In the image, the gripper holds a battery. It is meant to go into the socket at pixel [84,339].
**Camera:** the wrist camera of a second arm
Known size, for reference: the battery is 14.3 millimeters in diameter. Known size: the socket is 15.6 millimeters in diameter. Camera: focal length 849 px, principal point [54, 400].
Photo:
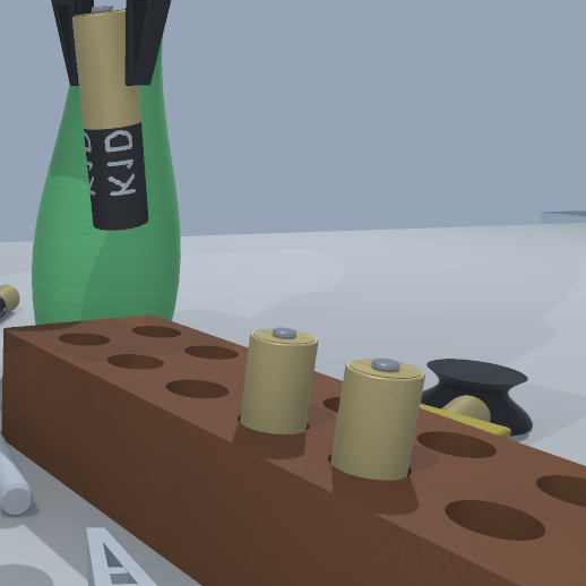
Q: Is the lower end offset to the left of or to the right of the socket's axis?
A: Right

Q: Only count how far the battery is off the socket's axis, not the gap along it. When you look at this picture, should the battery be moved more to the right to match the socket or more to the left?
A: left

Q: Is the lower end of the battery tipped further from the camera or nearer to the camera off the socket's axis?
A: Further
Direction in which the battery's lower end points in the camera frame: [0.12, 0.90, 0.42]

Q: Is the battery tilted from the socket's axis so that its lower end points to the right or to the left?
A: Right

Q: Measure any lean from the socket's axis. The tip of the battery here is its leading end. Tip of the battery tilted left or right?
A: Right
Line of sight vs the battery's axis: 76 degrees

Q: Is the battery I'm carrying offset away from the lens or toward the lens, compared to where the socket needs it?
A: It's offset toward the lens.

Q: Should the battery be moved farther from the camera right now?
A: Yes
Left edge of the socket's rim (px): [58, 337]
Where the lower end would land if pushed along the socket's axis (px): [112, 362]
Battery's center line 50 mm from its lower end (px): [102, 12]
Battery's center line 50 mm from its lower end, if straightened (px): [134, 11]
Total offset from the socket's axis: 26.0 mm
